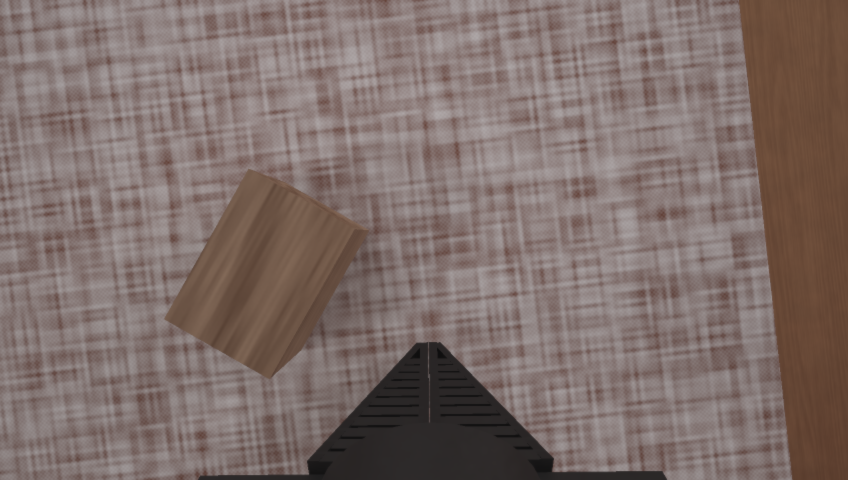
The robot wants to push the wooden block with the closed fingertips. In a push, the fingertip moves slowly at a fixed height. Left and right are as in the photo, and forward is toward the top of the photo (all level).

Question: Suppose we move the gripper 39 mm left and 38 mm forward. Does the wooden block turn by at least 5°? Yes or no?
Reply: Yes

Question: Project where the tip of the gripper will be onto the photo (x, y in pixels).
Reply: (325, 248)

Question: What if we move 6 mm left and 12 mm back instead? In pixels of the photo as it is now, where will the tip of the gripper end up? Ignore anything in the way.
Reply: (411, 380)

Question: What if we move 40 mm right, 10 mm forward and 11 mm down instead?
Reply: (529, 316)
